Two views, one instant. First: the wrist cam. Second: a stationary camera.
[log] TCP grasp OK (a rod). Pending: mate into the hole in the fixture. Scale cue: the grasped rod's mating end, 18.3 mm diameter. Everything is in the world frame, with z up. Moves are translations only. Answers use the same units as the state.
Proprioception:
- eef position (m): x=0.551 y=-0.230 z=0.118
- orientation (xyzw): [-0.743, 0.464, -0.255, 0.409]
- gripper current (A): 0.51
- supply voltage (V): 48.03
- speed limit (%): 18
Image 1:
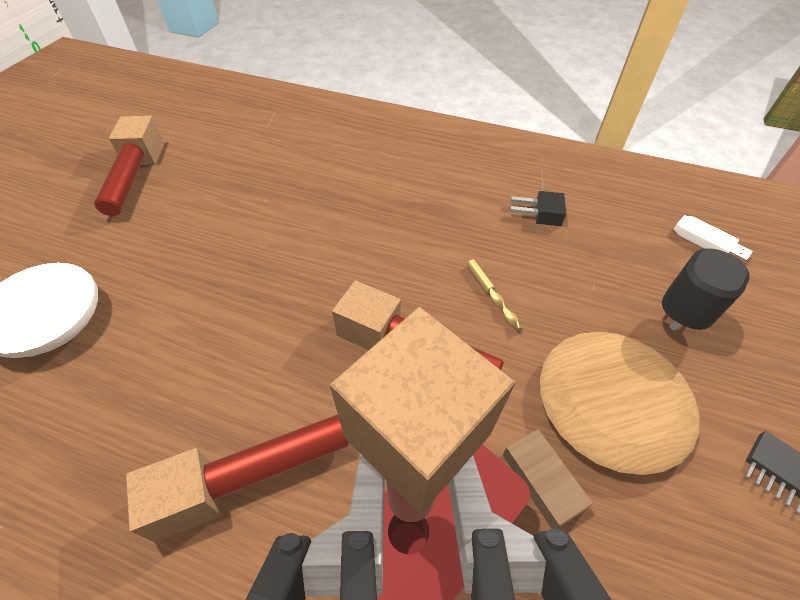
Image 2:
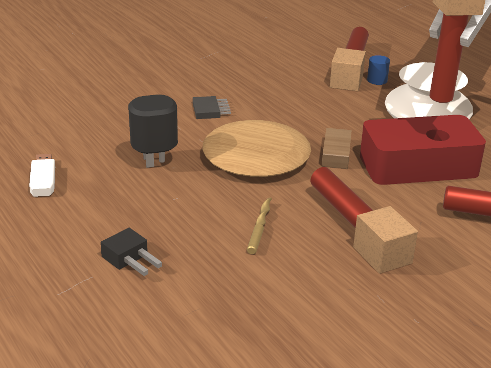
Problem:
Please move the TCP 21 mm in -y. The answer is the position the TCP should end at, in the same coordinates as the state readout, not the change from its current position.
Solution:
x=0.551 y=-0.251 z=0.118
